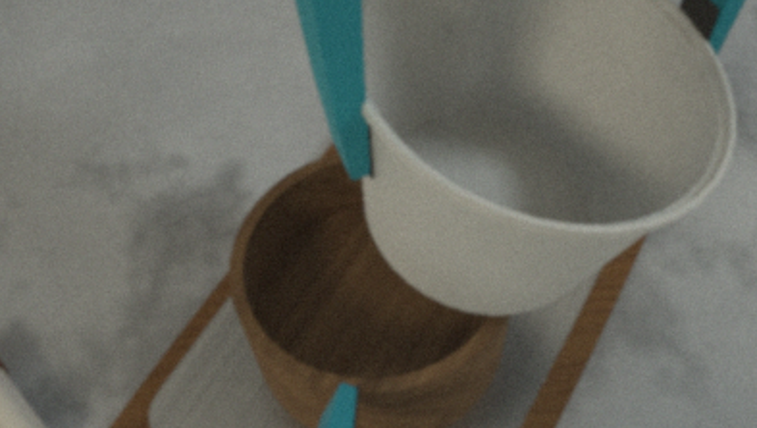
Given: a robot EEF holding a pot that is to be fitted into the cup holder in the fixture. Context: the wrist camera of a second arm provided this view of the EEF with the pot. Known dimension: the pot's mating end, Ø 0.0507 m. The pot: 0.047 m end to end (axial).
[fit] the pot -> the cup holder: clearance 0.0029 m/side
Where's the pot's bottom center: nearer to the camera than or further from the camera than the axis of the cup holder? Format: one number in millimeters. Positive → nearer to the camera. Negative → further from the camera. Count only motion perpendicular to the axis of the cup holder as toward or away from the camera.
-9
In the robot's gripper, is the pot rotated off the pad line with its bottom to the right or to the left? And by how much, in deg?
left, 7°
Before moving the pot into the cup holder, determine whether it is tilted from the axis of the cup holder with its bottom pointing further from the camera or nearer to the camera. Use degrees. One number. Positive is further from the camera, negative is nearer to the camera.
4
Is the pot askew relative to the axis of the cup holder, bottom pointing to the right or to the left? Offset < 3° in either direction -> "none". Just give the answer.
left
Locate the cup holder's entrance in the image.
(372, 257)
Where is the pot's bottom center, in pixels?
(483, 206)
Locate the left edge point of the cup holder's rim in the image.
(243, 255)
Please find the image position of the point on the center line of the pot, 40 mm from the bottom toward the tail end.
(539, 81)
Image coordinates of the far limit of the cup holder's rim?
(379, 157)
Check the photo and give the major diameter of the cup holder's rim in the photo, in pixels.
261 px
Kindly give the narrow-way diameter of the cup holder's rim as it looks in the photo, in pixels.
219 px
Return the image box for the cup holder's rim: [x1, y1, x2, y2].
[242, 158, 503, 377]
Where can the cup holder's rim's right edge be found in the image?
(504, 260)
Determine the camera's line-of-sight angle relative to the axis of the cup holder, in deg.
34°
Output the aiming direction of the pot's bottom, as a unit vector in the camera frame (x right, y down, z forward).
[-0.19, 0.46, 0.87]
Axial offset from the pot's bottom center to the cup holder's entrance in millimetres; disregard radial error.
7 mm
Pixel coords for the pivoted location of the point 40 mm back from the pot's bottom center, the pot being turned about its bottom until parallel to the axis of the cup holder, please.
(499, 66)
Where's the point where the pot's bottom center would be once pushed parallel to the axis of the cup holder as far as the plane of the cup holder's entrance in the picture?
(481, 225)
